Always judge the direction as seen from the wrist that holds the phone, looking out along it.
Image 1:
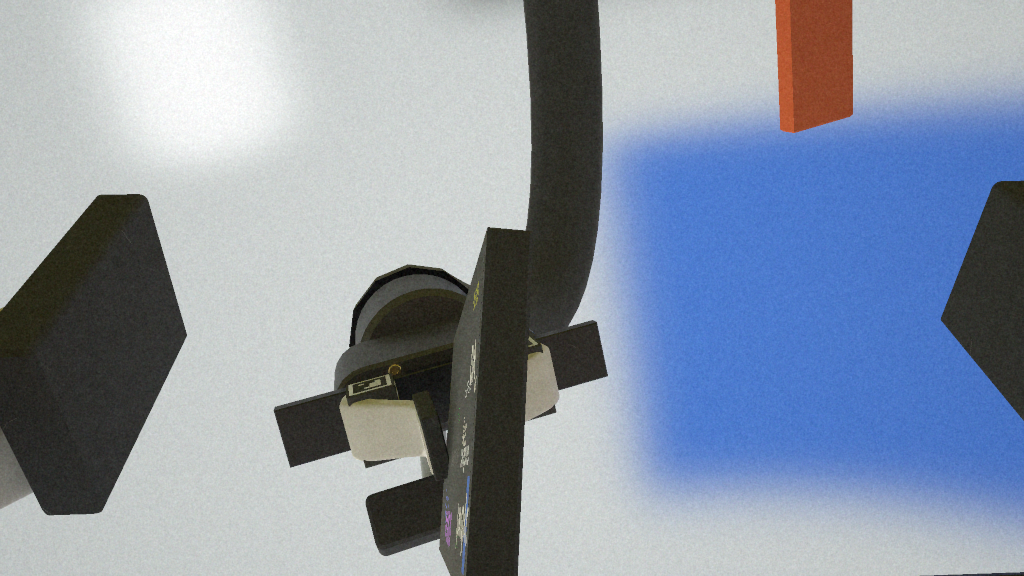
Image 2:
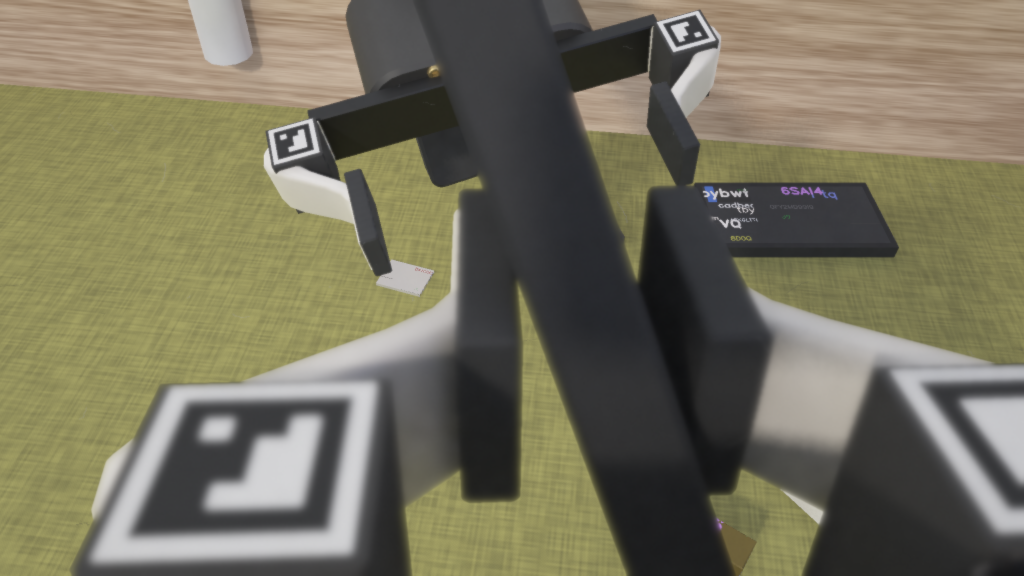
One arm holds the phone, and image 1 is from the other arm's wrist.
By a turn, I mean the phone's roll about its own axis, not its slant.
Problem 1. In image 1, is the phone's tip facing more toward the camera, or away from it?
Toward

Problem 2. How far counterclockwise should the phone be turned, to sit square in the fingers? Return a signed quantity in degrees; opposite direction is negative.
-19
